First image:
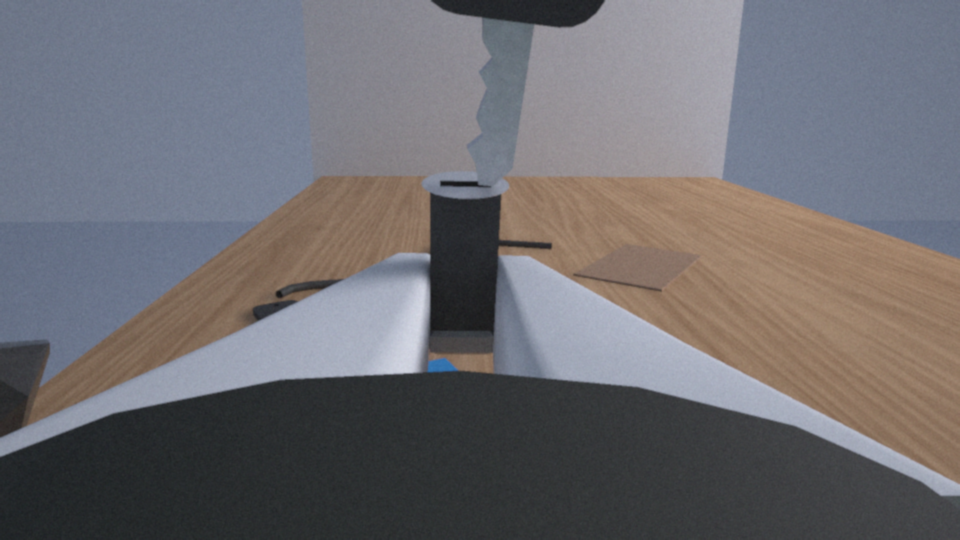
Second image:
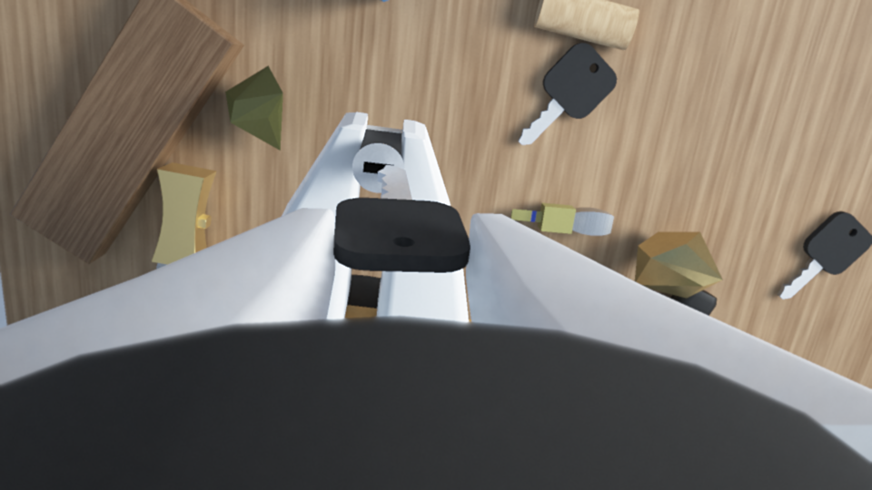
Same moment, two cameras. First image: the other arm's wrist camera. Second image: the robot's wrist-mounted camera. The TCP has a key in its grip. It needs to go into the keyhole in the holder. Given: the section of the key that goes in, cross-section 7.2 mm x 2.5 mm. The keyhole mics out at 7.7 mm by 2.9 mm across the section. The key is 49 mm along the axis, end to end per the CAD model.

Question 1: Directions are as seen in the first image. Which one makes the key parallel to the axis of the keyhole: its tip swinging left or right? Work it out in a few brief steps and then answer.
Tip at (485, 182)
20 mm back along its center line: (503, 43)
If it were straight, that would be at (490, 42)
The difference has a component of 13.2 px right
At about 7.27 px/mm, that's 13.2 / 7.27 = 1.8 mm
Its back end leans asin(1.8 / 20) = 5° that way, so its tip points left
=> right
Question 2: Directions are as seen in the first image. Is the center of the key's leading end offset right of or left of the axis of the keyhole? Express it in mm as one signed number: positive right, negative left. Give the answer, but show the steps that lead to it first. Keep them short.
Tip at (485, 182), keyhole at (465, 184)
Gap along the axis ≈ 0.2 mm
Pushed straight in, it lands at (485, 184)
Its miss has a component of 19.7 px right
Scale that way ≈ 6.61 px/mm
Offset = 19.7 / 6.61 = 3.0 mm
=> 3.0
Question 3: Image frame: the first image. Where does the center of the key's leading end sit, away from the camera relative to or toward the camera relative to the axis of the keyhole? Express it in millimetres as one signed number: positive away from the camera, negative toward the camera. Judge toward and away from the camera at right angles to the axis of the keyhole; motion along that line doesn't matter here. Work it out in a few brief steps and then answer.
The first image: tip at (485, 182), keyhole at (465, 184)
The second image: tip at (390, 170), keyhole at (378, 168)
Let g be the gap along the axis, d the offset away from the first image's camera, and s the offset to the right in the first image
s ≈ 3.0 mm
In the first image it looks 0.3 mm out along the axis: 0.95 g + 0.31 d - 0.01 s = 0.3
In the second image it looks -0.1 mm out along the axis: 0.34 g - 0.94 d - 0.02 s = -0.1
Solving: g = 0.3 mm, d = 0.2 mm
=> 0.2
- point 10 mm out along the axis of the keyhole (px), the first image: (467, 117)
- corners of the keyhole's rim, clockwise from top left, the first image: (440, 180), (490, 181), (491, 187), (439, 186)
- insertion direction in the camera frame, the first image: [-0.03, 0.90, 0.43]
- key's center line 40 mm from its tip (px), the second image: (401, 241)
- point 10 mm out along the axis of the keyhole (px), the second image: (376, 182)
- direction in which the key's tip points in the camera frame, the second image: [-0.13, -0.46, 0.88]
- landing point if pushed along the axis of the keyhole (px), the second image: (390, 169)
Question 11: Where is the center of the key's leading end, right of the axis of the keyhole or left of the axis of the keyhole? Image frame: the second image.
right
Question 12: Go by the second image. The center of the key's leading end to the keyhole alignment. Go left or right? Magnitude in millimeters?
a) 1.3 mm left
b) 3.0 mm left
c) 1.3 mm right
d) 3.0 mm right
b
